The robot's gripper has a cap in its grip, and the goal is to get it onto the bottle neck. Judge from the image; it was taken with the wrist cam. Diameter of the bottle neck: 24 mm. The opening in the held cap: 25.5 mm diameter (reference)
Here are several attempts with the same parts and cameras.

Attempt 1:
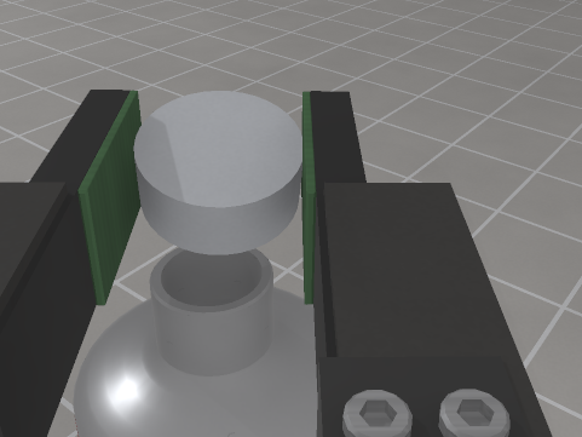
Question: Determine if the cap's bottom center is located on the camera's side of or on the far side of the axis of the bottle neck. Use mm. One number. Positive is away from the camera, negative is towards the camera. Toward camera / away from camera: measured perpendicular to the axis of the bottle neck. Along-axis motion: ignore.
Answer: 3.8
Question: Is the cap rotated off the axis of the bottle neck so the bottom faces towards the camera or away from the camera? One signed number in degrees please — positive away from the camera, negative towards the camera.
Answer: 16
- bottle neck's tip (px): (211, 273)

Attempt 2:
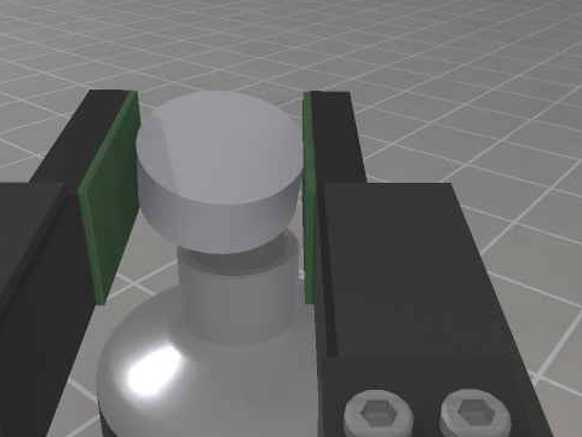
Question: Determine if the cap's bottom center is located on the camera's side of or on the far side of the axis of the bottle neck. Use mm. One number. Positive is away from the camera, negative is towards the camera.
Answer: -0.1
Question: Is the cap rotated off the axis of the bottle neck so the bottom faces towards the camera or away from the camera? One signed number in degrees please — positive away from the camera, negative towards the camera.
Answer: 20
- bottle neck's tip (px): (238, 243)

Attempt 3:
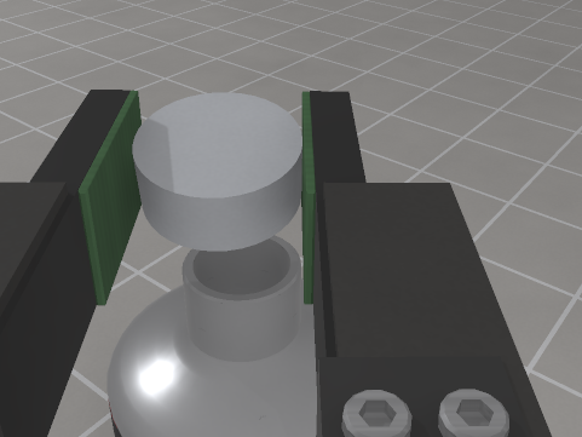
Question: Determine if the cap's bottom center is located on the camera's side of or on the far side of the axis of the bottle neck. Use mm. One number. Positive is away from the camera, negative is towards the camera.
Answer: -0.7
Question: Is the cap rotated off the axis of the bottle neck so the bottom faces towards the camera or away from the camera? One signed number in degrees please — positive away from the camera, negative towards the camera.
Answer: 11
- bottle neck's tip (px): (241, 262)

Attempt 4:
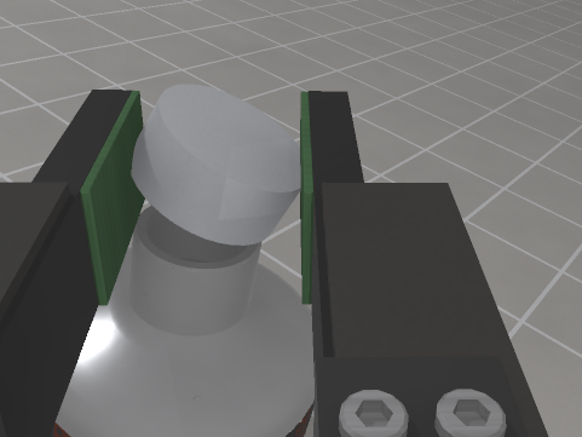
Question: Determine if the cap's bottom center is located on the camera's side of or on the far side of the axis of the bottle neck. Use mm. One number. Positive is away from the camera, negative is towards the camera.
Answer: 2.1
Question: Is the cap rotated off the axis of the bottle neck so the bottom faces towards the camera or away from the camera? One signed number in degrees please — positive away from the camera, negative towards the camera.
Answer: 1
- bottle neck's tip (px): (199, 229)

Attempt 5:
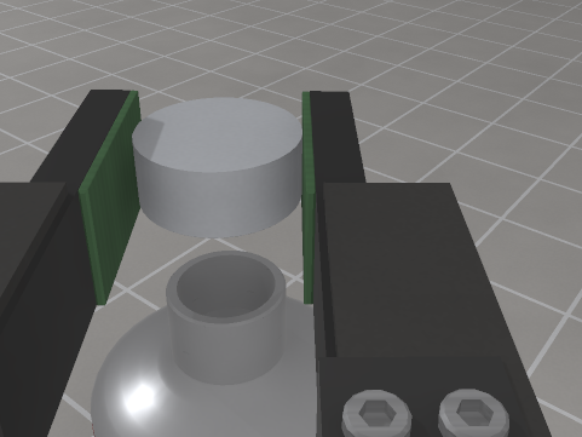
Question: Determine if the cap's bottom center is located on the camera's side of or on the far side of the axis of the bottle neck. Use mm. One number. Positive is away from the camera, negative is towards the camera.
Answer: 0.0
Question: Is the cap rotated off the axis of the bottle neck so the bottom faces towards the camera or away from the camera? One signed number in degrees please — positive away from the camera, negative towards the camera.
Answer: 0
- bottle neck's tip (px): (226, 284)

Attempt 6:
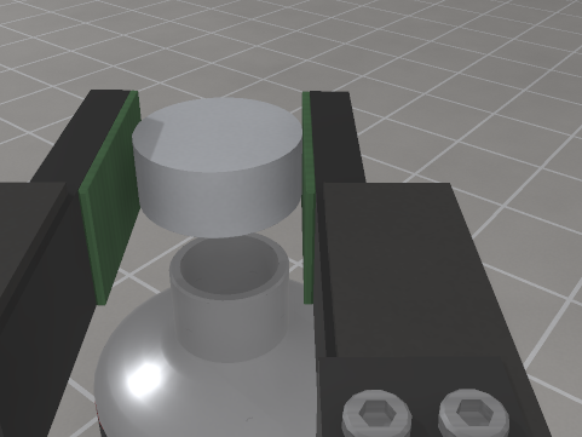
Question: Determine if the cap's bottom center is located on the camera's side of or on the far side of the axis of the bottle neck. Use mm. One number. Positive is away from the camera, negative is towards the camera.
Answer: -2.0
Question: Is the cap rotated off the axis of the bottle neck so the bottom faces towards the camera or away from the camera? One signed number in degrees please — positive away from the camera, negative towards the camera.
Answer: 0
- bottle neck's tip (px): (229, 262)

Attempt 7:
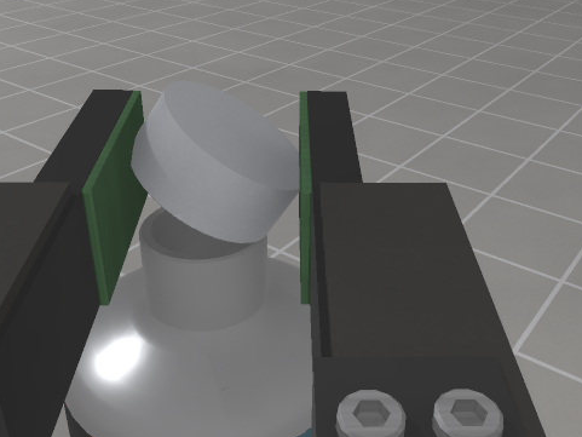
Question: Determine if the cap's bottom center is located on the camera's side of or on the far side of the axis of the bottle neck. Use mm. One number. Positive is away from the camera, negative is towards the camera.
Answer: 0.2
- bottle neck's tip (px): (203, 225)

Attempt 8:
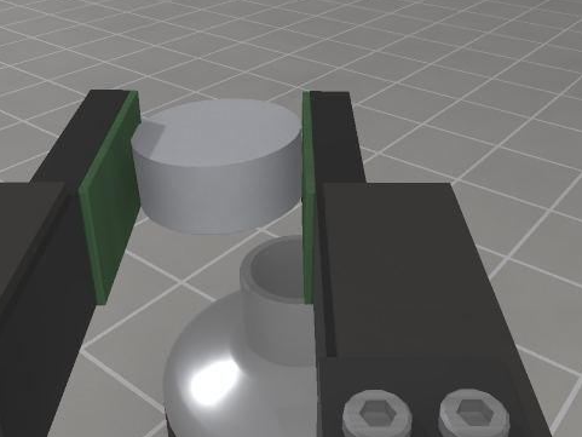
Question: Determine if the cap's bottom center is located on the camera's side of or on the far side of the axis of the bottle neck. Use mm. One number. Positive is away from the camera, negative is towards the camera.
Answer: -1.3
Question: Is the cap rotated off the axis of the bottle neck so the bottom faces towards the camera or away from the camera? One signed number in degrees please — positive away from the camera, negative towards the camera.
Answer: -2
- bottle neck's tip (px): (299, 266)
